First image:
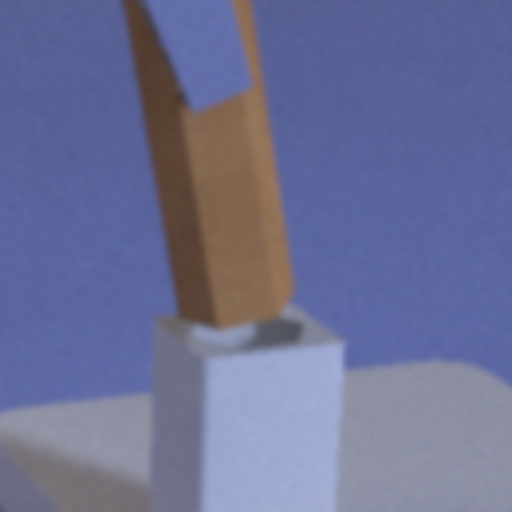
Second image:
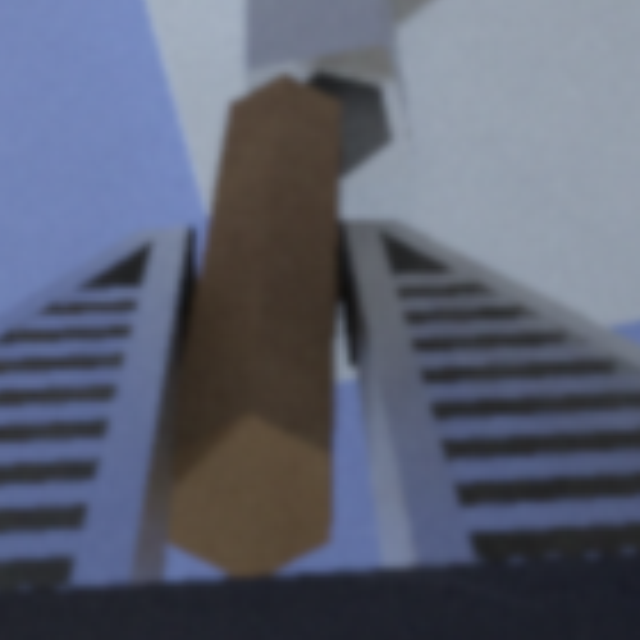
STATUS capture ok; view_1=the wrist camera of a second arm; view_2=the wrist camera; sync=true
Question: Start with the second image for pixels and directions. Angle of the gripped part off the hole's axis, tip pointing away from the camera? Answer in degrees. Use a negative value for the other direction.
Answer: 12
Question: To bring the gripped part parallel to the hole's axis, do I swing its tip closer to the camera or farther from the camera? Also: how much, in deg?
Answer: Closer, 12 deg
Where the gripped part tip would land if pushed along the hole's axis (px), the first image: [235, 344]
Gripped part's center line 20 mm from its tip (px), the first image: [208, 136]
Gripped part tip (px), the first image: [236, 305]
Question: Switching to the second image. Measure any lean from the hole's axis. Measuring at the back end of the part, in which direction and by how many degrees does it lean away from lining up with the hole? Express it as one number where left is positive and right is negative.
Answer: +3°
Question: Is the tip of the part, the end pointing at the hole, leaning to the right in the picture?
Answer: Yes
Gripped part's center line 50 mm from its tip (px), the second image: [258, 410]
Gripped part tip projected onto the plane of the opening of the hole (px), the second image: [284, 107]
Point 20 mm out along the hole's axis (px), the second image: [340, 248]
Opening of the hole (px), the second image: [331, 125]
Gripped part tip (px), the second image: [285, 133]
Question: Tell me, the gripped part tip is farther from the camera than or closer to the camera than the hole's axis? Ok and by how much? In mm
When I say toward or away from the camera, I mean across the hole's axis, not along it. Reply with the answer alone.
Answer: Closer, 2.7 mm
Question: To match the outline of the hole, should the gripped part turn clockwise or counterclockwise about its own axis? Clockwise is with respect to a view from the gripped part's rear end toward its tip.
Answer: Counterclockwise
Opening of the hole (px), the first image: [247, 329]
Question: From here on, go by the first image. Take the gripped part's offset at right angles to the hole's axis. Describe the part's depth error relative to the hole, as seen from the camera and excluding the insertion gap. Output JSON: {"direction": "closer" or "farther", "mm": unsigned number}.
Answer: {"direction": "closer", "mm": 5.4}
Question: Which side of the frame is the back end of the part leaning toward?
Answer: Left
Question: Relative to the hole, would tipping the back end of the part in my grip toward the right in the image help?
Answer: Yes
